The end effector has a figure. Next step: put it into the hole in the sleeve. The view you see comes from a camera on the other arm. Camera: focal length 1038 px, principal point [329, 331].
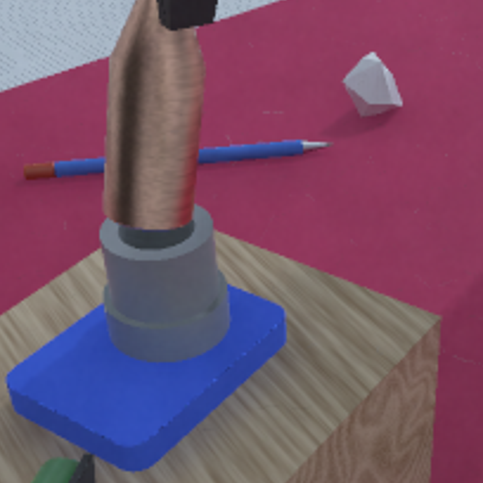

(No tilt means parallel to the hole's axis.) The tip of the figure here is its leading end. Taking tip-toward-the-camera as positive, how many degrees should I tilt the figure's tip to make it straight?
-8 degrees

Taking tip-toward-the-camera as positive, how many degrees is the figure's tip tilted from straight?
8 degrees

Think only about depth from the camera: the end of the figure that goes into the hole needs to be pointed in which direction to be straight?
Away from the camera

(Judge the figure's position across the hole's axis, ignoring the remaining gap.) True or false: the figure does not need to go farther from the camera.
False

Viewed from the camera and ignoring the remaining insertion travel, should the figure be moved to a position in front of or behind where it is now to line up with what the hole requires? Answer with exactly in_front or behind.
behind

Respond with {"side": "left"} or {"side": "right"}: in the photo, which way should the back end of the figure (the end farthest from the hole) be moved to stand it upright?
{"side": "left"}

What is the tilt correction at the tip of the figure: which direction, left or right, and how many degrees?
Right, 11°

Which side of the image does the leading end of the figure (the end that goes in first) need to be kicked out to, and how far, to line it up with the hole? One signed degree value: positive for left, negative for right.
-11°
